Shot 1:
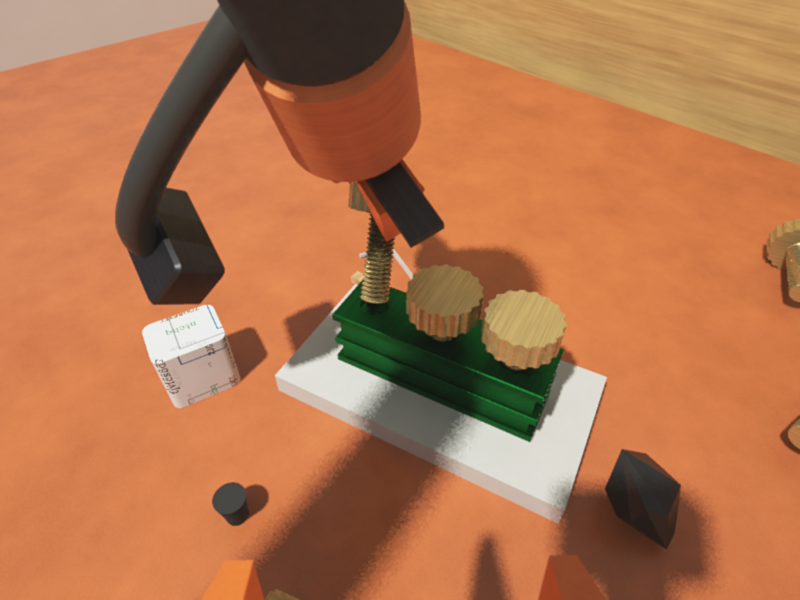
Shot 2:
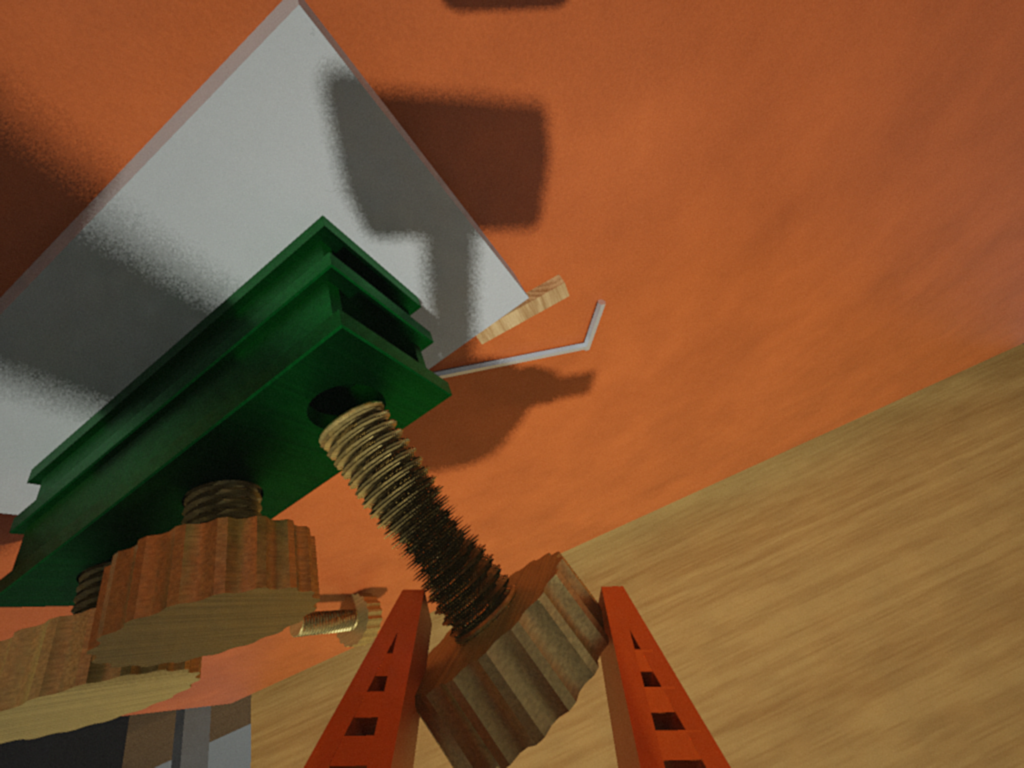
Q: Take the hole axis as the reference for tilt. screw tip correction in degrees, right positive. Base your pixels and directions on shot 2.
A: 23

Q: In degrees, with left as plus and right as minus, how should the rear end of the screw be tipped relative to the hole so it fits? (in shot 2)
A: +23°

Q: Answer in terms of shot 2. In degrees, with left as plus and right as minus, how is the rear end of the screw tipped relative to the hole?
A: -23°

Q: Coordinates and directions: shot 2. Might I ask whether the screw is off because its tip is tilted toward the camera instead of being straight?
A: Yes

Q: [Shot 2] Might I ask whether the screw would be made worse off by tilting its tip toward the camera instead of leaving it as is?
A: Yes
